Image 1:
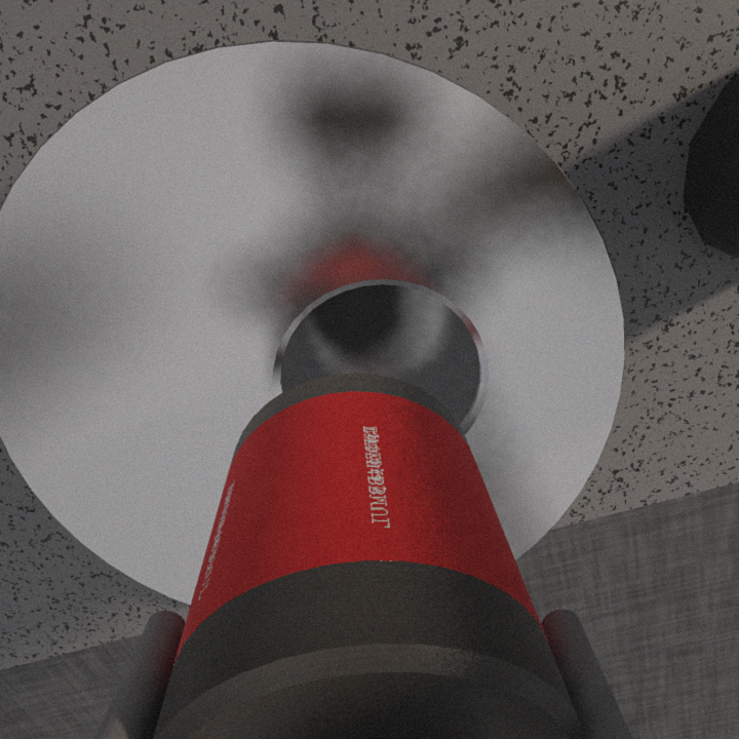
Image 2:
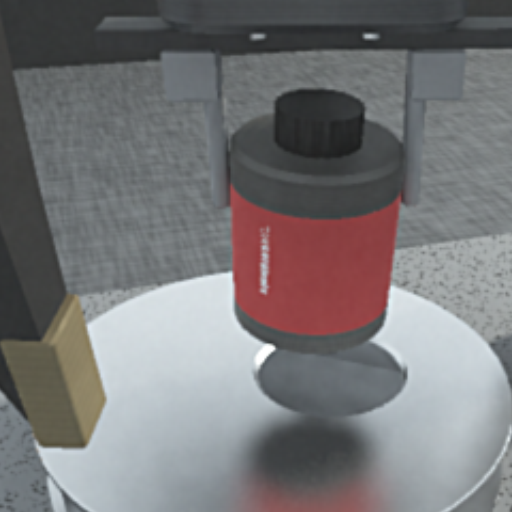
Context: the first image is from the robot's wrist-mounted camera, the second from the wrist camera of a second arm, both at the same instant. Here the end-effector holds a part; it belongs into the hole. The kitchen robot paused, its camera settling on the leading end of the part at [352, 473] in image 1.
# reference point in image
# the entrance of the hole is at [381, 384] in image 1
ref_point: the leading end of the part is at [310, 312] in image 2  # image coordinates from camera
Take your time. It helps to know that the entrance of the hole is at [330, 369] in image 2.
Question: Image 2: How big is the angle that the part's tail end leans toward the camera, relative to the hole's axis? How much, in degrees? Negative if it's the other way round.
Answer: 2
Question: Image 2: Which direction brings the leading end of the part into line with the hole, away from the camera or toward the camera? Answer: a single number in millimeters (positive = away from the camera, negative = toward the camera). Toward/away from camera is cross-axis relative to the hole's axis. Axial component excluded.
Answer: 8.6
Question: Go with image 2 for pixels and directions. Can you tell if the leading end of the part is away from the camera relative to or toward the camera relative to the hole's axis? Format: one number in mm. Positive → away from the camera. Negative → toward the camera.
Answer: -8.6
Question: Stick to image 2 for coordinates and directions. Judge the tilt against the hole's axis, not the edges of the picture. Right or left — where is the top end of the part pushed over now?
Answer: It is pushed over to the right.
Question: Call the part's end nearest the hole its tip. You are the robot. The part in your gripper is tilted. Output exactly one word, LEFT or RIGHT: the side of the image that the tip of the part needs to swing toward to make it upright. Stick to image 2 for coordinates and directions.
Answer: RIGHT
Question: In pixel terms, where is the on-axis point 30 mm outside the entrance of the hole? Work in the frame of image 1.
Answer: [387, 438]
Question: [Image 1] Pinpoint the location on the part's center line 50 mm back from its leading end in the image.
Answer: [363, 665]
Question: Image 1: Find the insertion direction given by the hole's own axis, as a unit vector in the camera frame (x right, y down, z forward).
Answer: [-0.03, -0.42, 0.91]
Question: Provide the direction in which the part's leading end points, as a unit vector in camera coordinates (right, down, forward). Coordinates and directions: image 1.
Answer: [-0.06, -0.46, 0.89]
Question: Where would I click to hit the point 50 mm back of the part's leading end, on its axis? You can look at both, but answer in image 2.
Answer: [315, 192]
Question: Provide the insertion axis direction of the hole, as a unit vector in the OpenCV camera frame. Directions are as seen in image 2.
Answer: [-0.03, 0.78, 0.63]
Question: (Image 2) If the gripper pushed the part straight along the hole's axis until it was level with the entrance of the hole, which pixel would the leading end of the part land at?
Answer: [310, 380]
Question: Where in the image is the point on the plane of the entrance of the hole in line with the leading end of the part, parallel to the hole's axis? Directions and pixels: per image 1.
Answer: [353, 409]
